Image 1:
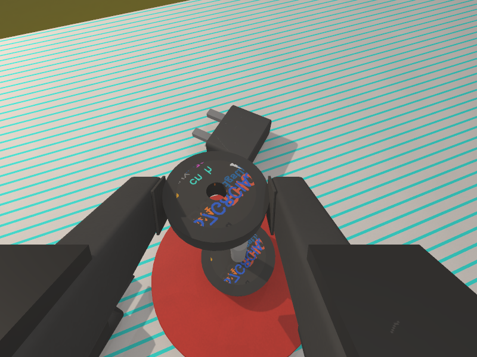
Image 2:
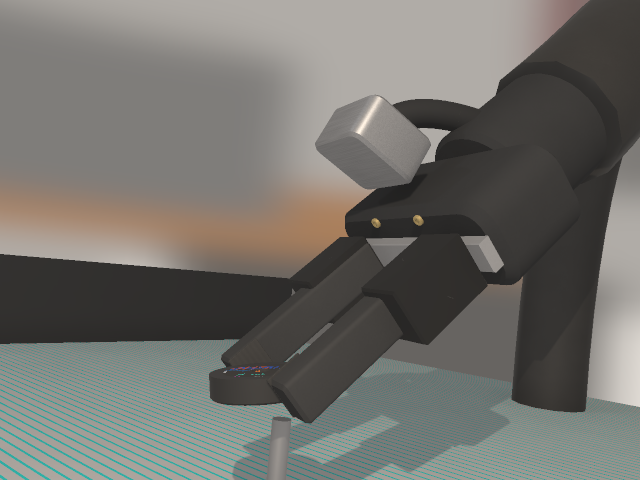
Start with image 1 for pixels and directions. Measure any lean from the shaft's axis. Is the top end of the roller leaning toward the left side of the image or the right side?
Right side

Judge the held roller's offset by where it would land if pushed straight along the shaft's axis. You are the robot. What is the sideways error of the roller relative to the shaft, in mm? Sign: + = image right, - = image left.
-8.1 mm

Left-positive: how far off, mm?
8.1 mm

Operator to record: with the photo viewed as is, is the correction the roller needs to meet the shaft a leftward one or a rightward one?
Rightward

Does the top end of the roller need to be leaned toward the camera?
Yes

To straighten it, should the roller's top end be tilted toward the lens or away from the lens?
Toward the lens, 7 degrees.

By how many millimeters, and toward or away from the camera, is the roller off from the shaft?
14.9 mm away from the camera.
